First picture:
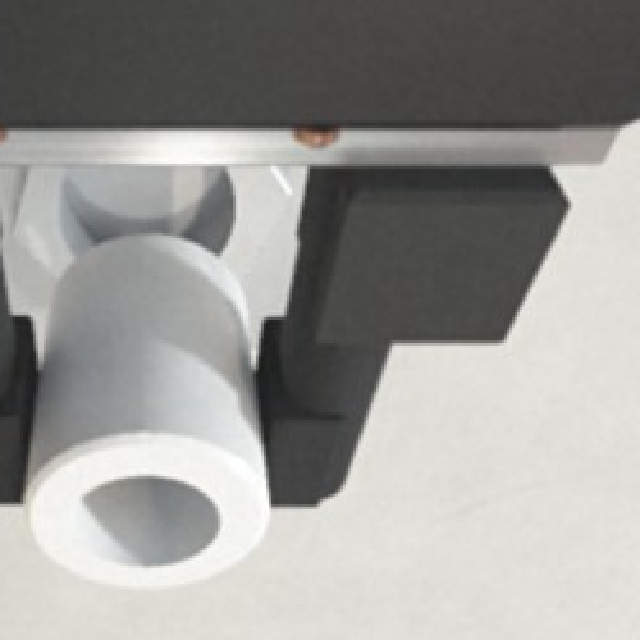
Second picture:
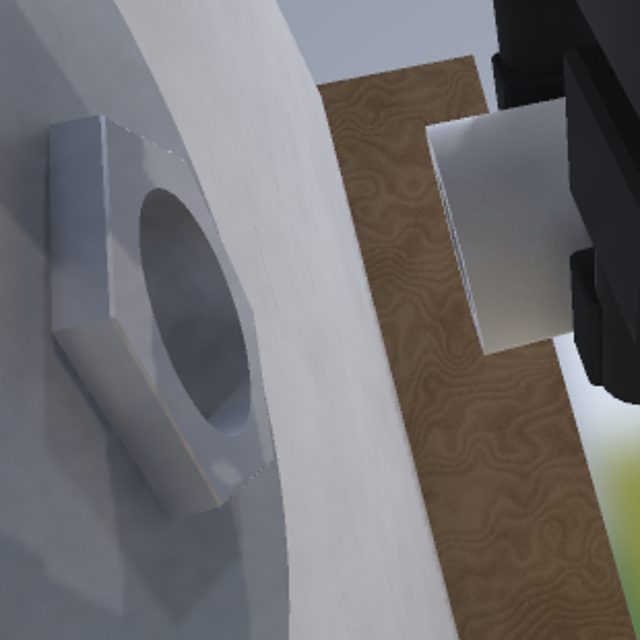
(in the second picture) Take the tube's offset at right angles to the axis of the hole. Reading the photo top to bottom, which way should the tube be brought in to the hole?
Toward the bottom
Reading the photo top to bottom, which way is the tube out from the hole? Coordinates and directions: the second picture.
Toward the top
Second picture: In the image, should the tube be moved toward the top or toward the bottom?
Bottom
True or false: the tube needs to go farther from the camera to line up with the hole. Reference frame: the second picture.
True
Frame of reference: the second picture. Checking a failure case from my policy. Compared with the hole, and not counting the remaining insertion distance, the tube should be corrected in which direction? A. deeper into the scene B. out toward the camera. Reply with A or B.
A
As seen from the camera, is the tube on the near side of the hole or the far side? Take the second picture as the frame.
near
